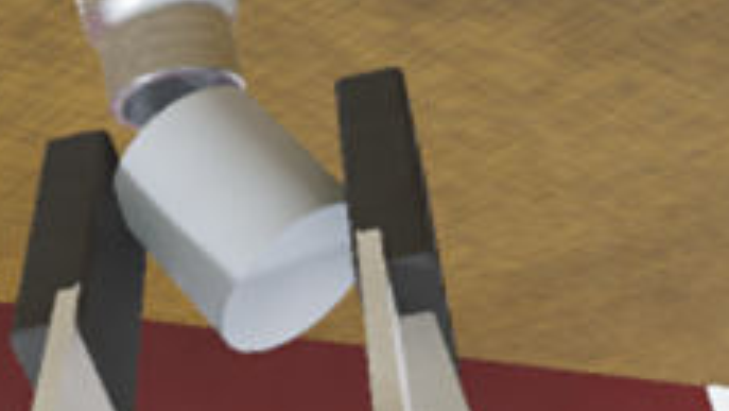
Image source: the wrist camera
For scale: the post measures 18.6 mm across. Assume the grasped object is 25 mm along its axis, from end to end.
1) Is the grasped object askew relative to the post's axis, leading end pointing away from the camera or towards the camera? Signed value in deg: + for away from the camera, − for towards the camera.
16
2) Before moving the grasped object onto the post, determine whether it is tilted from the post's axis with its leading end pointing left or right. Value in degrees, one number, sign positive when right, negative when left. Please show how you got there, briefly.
Leading end at (187, 158)
20 mm back along its center line: (276, 253)
If it were straight, that would be at (212, 298)
The difference has a component of 70.1 px right
At about 7.8 px/mm, that's 70.1 / 7.8 = 9.0 mm
Its back end leans asin(9.0 / 20) = 27° that way, so its leading end points left
Answer: -27
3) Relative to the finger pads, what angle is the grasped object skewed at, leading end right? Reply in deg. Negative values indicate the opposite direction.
-32
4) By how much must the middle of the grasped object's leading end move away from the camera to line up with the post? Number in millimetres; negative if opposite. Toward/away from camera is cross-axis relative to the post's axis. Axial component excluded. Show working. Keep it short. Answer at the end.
Leading end at (187, 158), post at (177, 102)
Gap along the axis ≈ 7.6 mm
Pushed straight on, it lands at (177, 108)
Its miss has a component of 6.3 px away from the camera
Scale that way ≈ 3.21 px/mm
Offset = 6.3 / 3.21 = 2.0 mm
Answer: -2.0
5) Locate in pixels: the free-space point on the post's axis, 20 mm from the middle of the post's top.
(202, 238)
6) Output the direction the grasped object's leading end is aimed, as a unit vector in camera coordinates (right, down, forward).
[-0.59, -0.62, 0.52]
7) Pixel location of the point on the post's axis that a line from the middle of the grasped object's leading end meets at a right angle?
(186, 152)
